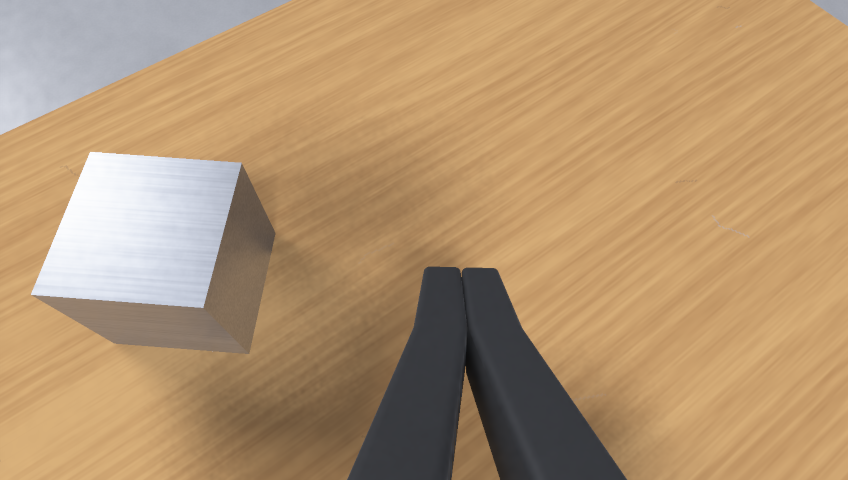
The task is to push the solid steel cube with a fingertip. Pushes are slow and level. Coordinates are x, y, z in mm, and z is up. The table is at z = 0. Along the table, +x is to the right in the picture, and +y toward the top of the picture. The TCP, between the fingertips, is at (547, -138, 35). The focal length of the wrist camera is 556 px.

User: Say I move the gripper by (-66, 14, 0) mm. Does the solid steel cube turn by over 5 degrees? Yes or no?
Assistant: No

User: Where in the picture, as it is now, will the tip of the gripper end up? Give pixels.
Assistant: (194, 238)

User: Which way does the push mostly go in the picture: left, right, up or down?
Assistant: left

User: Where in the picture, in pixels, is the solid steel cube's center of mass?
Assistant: (174, 258)
